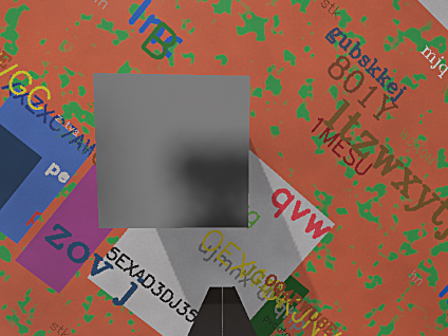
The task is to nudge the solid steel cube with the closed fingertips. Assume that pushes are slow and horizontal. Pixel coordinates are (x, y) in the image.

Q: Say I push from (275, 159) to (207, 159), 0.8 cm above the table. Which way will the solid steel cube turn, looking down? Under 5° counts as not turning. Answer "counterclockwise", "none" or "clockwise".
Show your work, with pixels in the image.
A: In the image, it goes mostly left.
The center of mass is at (185, 157). Projected to the push's height, it's at (190, 159).
The push's line passes through the center of mass.
Pushing left, through the center of mass, slides it with almost no turn.
Answer: none
